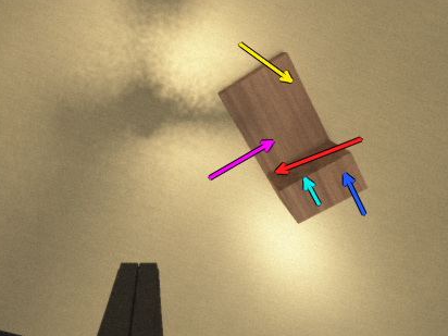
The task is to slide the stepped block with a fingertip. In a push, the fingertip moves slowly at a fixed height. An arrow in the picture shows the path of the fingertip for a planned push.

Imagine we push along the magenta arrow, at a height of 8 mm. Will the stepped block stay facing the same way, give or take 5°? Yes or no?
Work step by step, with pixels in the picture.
The push goes from (210, 177) to (271, 142).
In the picture, it goes mostly right.
The center of mass is at (296, 153).
The push's line passes above the center of mass.
Pushing right, above the center of mass, turns it clockwise.
Answer: No
